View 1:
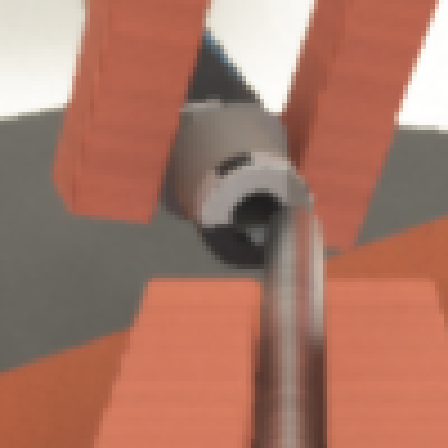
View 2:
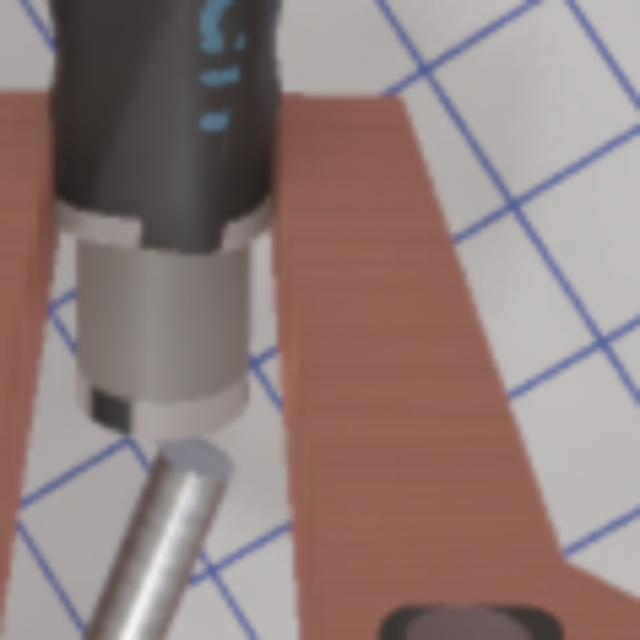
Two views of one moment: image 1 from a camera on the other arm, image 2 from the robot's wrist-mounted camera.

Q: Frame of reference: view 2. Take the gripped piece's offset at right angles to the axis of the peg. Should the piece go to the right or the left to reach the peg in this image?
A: The right
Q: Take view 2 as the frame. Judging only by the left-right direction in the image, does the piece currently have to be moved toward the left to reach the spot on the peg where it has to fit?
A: No
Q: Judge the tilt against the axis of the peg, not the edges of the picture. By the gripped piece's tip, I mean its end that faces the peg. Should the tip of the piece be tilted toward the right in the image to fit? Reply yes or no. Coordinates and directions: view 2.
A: no
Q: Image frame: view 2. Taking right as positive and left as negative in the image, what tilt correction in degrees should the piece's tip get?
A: -18°
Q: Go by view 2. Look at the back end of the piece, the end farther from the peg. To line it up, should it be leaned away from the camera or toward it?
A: Away
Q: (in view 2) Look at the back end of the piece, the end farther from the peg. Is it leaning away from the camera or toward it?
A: Toward it
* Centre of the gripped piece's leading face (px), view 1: [258, 217]
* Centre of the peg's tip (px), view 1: [293, 232]
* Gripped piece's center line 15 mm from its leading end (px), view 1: [216, 155]
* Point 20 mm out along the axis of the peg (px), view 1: [295, 166]
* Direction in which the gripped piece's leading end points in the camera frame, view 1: [0.30, 0.40, -0.86]
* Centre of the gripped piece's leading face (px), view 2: [162, 398]
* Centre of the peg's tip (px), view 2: [197, 456]
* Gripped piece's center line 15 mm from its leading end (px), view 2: [164, 182]
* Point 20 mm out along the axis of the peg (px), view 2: [306, 182]
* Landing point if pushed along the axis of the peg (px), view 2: [148, 436]
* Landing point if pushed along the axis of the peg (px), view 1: [257, 227]
